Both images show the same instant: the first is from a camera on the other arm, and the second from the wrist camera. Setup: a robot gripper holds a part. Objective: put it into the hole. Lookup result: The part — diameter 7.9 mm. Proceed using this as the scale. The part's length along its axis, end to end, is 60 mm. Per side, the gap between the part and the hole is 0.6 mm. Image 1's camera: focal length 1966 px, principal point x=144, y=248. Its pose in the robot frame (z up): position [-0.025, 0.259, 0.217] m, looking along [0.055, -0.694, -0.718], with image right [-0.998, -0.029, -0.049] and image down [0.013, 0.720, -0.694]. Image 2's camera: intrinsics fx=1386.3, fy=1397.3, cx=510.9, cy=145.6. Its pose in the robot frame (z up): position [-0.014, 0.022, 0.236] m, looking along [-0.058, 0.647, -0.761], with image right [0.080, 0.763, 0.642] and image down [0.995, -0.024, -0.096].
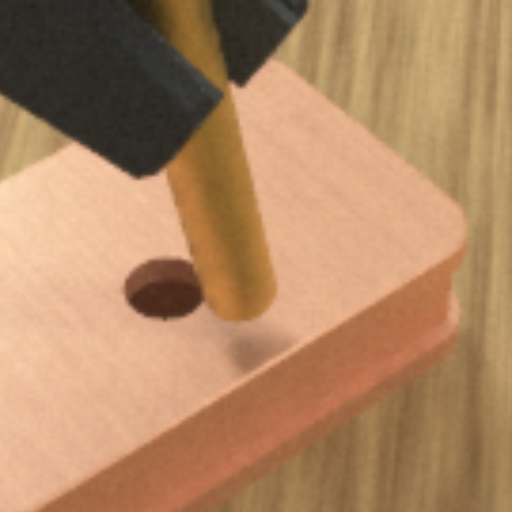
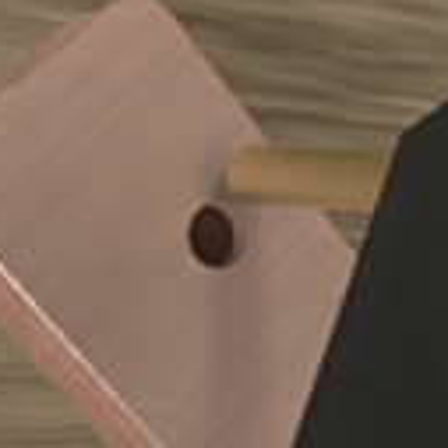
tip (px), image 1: x=240, y=289
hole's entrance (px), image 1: x=166, y=288
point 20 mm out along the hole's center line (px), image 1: x=157, y=151
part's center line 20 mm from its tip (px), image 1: x=211, y=182
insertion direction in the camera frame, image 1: [0.05, 0.69, 0.72]
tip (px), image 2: x=249, y=174
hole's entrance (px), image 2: x=217, y=235
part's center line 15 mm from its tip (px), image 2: x=325, y=179
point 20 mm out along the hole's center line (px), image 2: x=292, y=228
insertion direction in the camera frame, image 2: [-0.64, 0.10, 0.76]
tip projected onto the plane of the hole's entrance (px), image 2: x=237, y=176
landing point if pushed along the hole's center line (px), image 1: x=240, y=312

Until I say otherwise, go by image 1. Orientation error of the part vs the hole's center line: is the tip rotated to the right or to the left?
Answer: right

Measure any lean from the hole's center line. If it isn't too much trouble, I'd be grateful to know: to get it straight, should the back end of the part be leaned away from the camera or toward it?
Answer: Away

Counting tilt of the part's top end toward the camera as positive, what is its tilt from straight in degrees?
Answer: 11.4°

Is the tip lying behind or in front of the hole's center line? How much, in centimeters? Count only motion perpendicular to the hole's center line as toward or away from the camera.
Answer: 0.39 cm in front

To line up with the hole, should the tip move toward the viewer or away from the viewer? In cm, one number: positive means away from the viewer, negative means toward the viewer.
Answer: 0.39

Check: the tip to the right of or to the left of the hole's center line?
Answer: right

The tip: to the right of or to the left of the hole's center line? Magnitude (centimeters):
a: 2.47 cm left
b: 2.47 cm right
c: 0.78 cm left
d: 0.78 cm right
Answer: d
